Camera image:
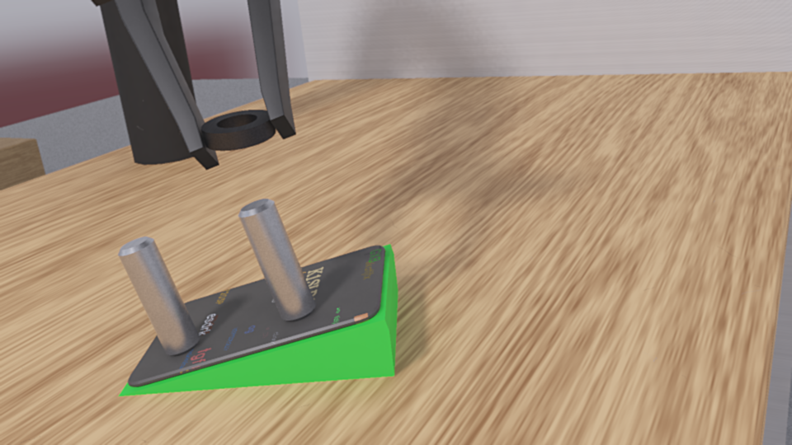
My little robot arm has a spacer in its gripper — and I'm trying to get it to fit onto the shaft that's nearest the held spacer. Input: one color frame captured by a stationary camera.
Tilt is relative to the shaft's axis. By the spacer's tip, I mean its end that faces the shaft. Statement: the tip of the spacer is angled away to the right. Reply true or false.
false
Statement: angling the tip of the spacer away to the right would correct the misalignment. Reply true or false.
true
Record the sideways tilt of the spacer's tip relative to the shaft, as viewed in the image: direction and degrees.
Left, 9°
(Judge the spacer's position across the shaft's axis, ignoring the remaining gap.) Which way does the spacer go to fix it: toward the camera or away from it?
Away from the camera, 3.1 mm.
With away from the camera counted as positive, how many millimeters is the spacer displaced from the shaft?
-3.1 mm
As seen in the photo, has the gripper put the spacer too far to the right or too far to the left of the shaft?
It has put it too far to the right.
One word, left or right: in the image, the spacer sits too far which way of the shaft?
right
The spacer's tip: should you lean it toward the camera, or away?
toward
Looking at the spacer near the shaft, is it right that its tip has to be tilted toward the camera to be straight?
Yes
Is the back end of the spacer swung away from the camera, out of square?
No
